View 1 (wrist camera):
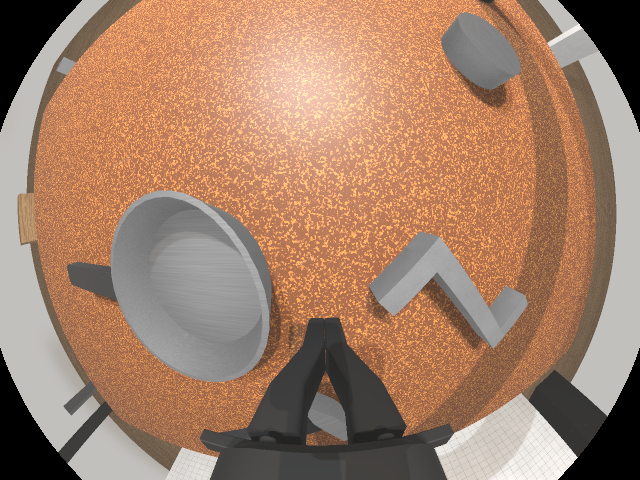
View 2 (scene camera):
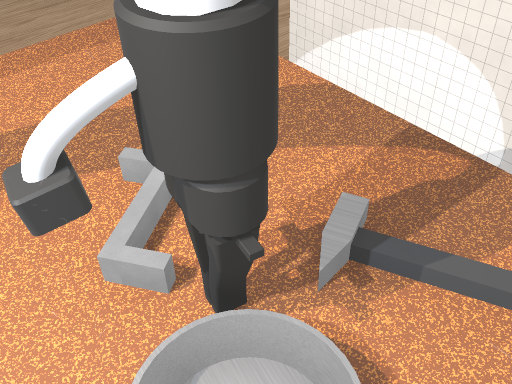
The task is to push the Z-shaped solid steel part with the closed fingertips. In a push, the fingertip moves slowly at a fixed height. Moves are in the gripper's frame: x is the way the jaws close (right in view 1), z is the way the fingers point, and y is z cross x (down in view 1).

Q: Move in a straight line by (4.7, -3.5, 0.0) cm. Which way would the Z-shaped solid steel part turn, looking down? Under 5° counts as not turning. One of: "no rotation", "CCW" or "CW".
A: CW
